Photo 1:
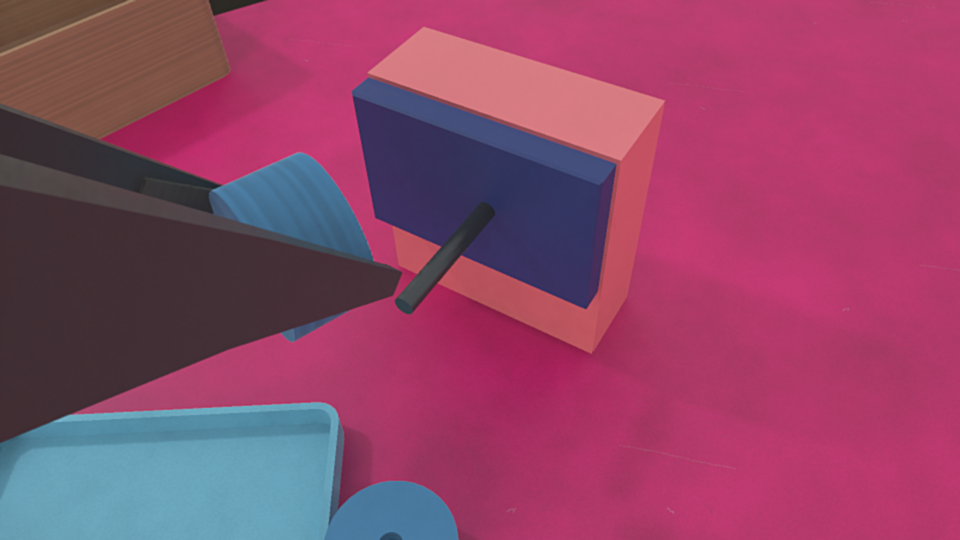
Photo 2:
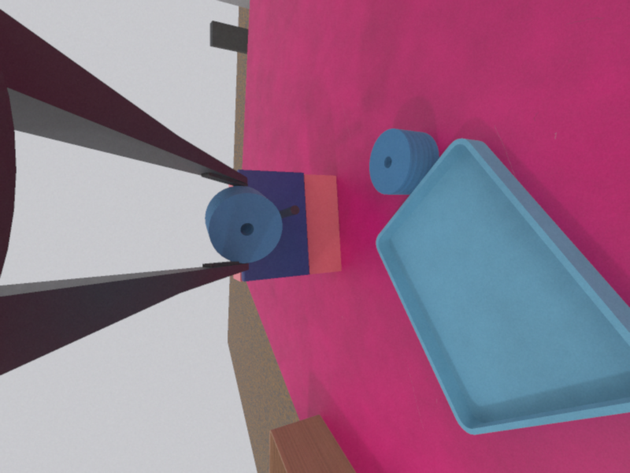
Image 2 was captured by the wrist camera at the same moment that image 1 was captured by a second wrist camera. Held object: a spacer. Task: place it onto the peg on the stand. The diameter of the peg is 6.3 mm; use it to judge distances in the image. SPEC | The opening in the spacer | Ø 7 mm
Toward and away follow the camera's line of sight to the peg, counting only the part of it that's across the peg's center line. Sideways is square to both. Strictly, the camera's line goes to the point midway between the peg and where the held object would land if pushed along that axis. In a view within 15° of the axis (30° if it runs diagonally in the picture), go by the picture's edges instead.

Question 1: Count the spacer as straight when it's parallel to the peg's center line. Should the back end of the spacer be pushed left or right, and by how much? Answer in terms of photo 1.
Right, 18°
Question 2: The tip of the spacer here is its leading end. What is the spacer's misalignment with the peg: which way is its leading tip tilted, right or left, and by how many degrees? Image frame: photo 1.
Right, 18 degrees
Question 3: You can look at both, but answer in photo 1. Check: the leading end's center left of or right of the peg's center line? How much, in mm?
left, 27 mm
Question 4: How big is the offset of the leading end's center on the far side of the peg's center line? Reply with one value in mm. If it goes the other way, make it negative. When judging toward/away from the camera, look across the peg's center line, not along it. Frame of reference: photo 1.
-30
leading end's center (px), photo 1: [334, 226]
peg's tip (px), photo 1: [403, 306]
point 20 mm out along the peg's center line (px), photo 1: [360, 356]
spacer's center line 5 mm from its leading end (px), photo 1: [316, 236]
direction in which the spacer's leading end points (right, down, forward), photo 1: [0.79, -0.46, 0.40]
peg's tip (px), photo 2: [295, 209]
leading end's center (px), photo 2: [239, 218]
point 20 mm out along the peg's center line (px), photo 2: [306, 206]
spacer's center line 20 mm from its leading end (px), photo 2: [246, 228]
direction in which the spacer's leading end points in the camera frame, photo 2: [-0.40, -0.32, 0.86]
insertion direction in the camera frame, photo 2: [-0.42, 0.04, 0.91]
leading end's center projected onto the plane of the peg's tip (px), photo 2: [235, 220]
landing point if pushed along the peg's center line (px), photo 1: [366, 195]
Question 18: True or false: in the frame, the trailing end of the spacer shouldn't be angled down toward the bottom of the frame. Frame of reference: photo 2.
True
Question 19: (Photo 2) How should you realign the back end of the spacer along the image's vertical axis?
Tilt it up
